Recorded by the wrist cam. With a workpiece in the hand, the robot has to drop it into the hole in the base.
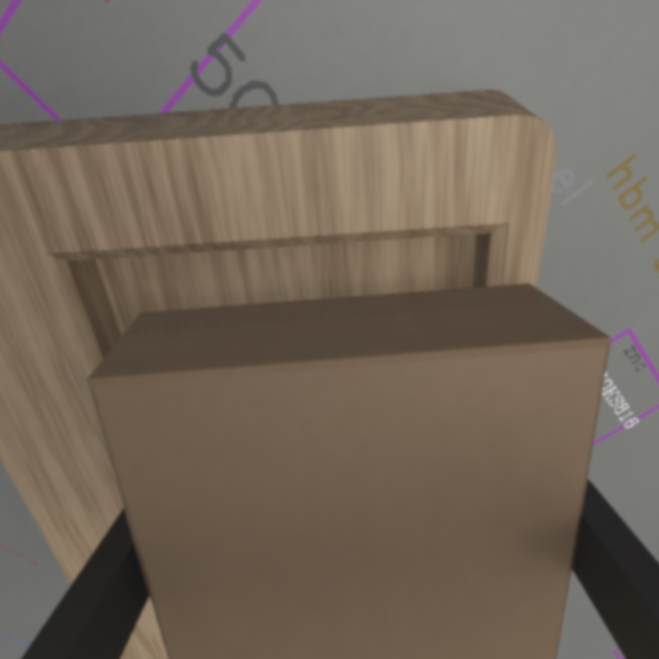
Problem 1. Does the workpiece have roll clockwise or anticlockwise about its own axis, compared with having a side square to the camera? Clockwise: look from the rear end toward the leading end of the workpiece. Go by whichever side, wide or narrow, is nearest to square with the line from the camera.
Clockwise
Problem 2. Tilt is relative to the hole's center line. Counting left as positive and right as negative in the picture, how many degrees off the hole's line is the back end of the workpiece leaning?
-3°
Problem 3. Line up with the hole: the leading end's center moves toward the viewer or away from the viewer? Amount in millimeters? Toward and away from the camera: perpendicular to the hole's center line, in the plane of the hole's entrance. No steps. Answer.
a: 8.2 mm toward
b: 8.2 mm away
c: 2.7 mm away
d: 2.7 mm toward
d
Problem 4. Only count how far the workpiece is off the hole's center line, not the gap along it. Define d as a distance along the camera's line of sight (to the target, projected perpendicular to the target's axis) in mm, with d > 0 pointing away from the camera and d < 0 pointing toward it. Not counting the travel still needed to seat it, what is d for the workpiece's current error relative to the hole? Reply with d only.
2.7
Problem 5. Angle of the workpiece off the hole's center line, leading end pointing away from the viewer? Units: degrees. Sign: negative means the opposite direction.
11
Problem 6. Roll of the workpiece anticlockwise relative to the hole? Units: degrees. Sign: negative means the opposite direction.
-1
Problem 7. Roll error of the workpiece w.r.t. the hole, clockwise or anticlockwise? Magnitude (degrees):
Clockwise, 1 degree
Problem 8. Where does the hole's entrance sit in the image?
[300, 426]
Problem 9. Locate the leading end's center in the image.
[348, 464]
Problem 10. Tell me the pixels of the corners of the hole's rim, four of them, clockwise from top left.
[62, 266], [493, 237], [464, 537], [170, 554]
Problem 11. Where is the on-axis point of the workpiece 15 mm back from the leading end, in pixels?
[356, 512]
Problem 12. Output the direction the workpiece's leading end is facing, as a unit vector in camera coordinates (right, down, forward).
[-0.08, -0.50, 0.86]
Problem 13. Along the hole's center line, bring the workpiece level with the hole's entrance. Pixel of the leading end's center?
[347, 439]
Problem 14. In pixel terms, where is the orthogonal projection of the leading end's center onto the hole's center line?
[298, 451]
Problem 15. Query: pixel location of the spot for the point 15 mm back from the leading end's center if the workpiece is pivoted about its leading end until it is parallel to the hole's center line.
[350, 525]
